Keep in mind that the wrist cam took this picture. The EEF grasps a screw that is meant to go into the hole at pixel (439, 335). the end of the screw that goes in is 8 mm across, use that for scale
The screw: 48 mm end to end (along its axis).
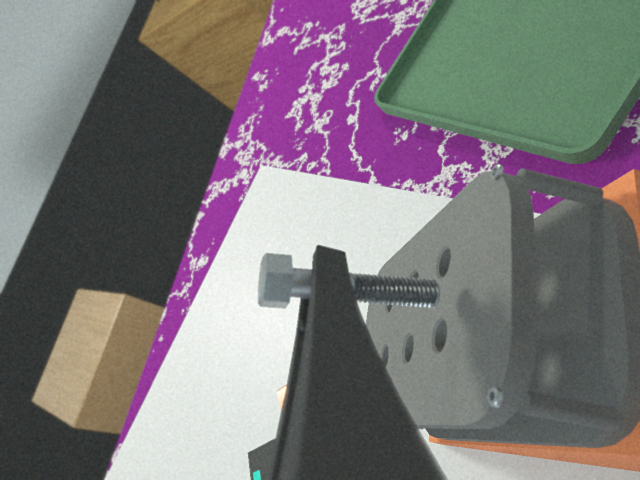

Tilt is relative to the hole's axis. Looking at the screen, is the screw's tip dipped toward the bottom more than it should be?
No
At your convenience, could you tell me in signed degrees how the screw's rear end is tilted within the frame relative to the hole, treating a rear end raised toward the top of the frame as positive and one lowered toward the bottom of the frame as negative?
-7°
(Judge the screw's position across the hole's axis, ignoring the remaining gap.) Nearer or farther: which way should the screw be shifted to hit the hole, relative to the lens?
Farther
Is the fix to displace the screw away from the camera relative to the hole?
Yes
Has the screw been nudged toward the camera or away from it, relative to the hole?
Toward it
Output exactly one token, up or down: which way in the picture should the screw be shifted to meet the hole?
down
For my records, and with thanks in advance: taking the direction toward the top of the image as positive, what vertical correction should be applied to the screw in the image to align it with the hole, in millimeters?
-11 mm
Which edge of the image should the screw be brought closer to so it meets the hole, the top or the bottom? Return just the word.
bottom
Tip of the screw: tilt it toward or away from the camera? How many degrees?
Toward, 3°
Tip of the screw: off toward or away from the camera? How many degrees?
Away, 3°
